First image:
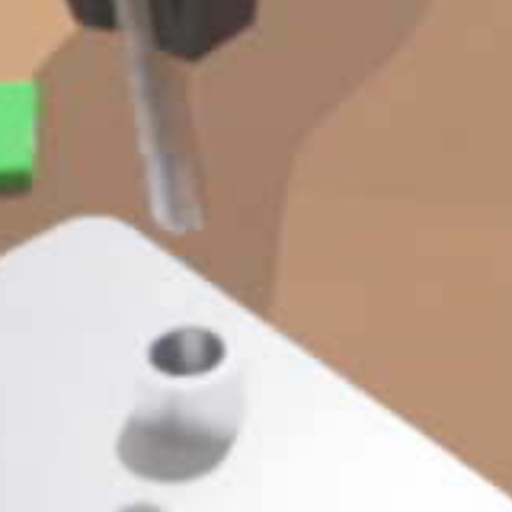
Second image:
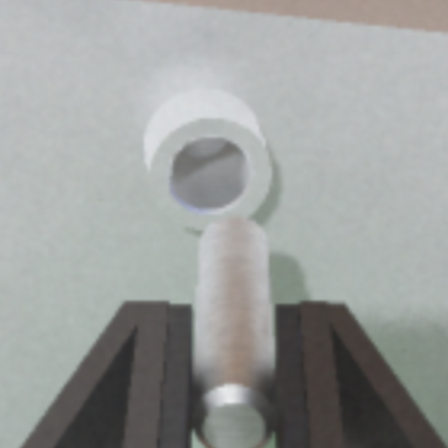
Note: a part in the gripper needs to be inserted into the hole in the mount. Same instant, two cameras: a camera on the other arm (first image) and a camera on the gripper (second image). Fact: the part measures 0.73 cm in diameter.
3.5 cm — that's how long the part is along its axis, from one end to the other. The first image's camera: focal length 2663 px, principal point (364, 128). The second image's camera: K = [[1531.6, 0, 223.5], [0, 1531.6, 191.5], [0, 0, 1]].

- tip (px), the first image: (185, 219)
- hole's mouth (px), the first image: (186, 351)
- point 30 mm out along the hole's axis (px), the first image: (170, 158)
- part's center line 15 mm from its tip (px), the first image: (166, 114)
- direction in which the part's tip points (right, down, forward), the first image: [0.11, 0.84, 0.53]
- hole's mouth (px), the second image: (210, 175)
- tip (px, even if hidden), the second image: (233, 242)
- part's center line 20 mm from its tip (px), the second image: (233, 337)
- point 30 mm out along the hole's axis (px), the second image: (239, 294)
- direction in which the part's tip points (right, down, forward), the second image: [0.01, -0.42, 0.91]
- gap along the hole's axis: 20.5 mm
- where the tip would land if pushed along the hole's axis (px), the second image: (214, 166)
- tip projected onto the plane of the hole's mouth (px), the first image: (195, 348)

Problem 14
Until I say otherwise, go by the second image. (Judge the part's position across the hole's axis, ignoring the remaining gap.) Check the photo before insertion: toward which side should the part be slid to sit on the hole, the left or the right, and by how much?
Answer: The left, 0.7 mm

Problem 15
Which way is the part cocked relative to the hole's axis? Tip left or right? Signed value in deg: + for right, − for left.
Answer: 6

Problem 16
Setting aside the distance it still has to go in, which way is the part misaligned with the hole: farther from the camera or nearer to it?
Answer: Nearer
